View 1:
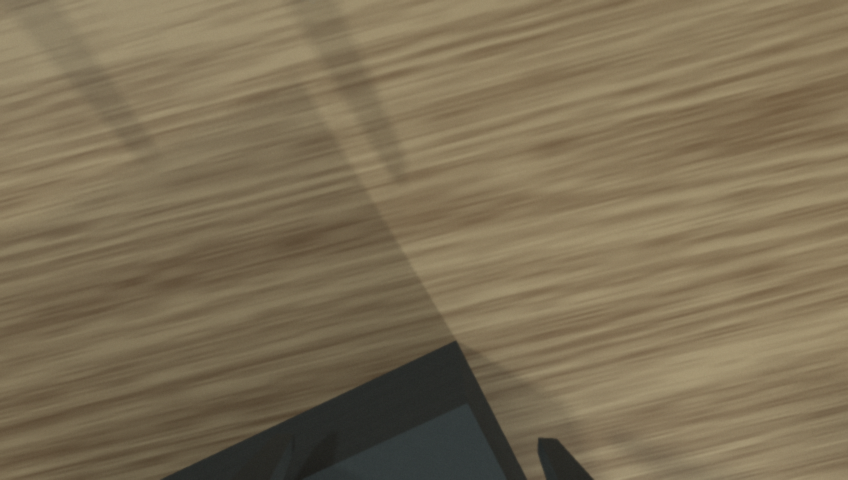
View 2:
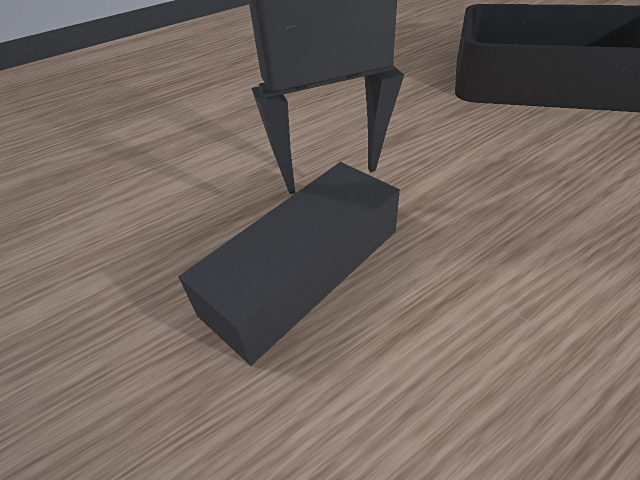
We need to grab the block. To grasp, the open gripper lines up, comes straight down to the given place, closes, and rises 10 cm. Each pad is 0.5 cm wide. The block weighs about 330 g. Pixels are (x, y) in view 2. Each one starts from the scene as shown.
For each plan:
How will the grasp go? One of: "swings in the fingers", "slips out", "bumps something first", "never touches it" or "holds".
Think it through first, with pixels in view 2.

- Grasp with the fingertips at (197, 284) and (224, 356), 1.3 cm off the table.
Way in: clear.
The fingers overlap it by 3.0 cm from their tips.
They meet a corner or a slope.
That's too steep for friction to hold.
Answer: slips out

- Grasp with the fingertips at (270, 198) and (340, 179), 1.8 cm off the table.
Way in: clear.
Between the pads: nothing. They close 0.7 cm to the side of it.
Answer: never touches it
